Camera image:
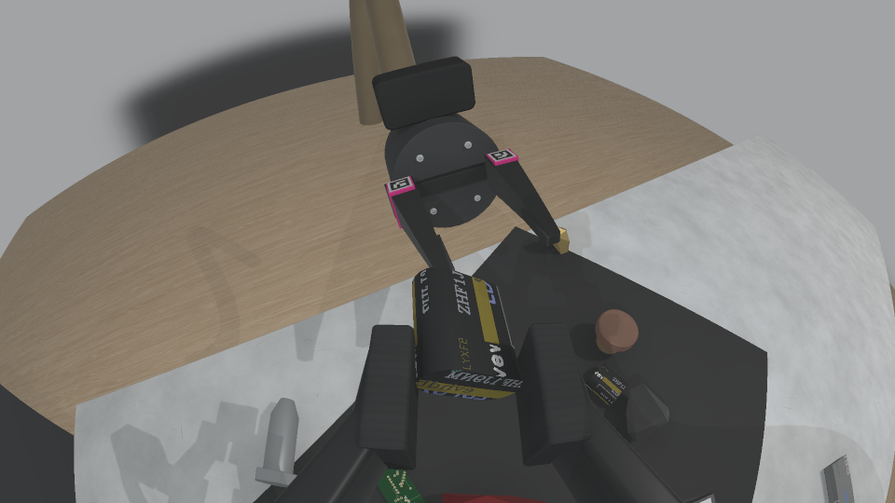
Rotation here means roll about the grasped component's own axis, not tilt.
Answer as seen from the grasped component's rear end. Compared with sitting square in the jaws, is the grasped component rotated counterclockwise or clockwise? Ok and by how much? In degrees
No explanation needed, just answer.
31° clockwise
